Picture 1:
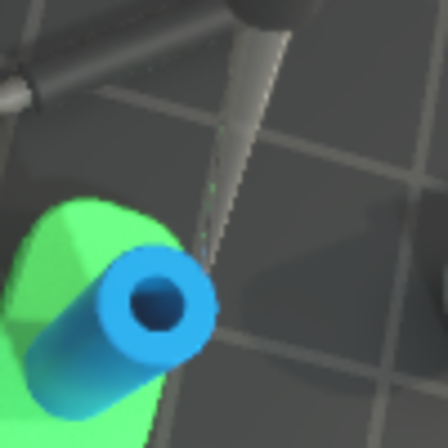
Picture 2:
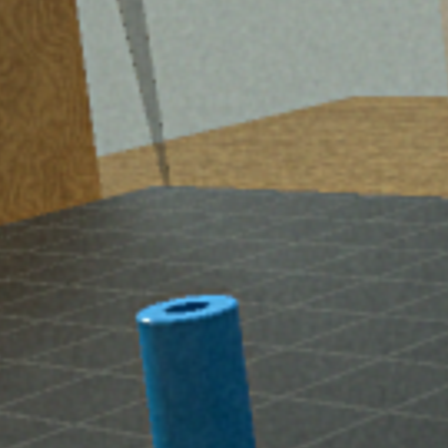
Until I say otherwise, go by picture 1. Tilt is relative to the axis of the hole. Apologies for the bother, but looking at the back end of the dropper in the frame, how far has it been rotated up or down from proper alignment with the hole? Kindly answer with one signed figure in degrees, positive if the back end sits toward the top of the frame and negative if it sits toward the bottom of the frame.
+16°
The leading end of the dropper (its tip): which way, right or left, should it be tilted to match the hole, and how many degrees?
Left, 9°
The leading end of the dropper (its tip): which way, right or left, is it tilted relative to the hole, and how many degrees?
Right, 9°
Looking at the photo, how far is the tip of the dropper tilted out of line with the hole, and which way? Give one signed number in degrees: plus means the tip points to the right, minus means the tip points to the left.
9°
